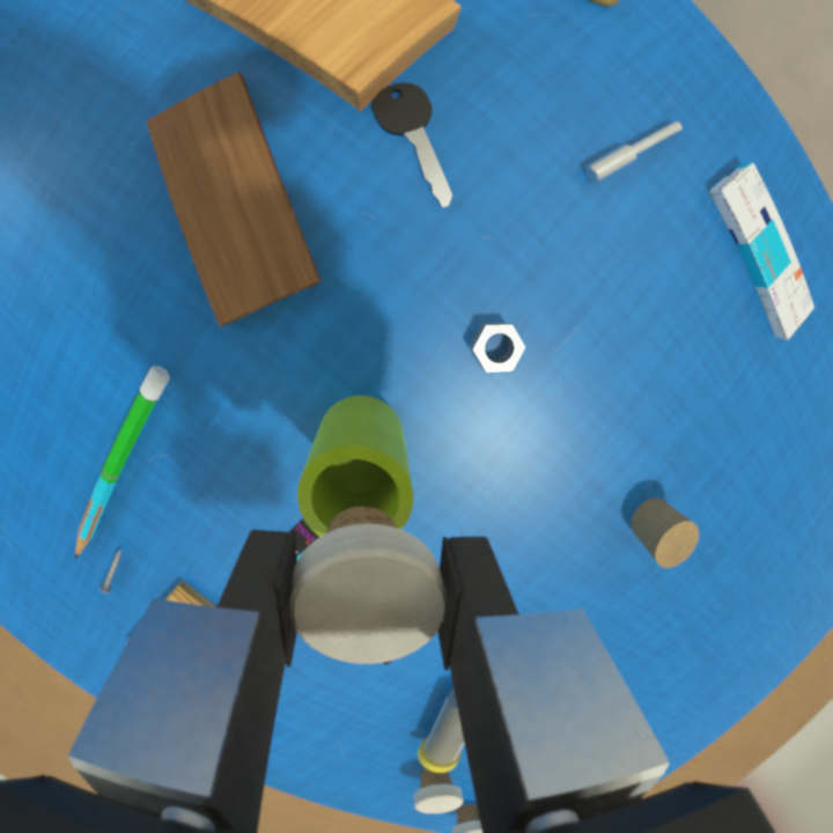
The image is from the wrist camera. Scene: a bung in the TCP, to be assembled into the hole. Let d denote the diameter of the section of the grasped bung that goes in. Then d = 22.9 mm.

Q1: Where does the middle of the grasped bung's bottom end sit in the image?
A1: (362, 537)
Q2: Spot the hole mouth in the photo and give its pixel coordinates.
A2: (355, 499)
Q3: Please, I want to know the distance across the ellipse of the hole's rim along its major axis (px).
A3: 88
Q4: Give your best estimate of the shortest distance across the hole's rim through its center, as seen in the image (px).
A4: 77
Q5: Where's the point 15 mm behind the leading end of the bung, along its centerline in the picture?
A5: (365, 573)
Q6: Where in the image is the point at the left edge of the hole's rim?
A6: (311, 496)
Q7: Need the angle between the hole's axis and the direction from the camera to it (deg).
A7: 28.0
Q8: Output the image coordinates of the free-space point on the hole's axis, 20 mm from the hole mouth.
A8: (351, 540)
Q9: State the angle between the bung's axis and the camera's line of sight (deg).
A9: 33.4
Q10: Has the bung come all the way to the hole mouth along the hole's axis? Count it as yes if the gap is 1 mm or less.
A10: No
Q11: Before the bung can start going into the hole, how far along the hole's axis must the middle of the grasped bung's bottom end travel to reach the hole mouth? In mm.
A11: 10.1 mm
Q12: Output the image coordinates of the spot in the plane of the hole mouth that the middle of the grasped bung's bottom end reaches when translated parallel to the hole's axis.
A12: (363, 517)
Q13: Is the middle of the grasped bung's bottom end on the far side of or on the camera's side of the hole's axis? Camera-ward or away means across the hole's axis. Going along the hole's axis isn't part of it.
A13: Far side
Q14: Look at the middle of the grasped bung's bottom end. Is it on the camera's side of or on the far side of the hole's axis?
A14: Far side
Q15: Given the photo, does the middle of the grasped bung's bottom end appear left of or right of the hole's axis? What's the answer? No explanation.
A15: Right
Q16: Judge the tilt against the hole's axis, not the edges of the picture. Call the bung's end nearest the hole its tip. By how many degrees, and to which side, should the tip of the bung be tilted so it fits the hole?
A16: 4.2° to the right
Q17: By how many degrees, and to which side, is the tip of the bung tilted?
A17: 4.2° to the left
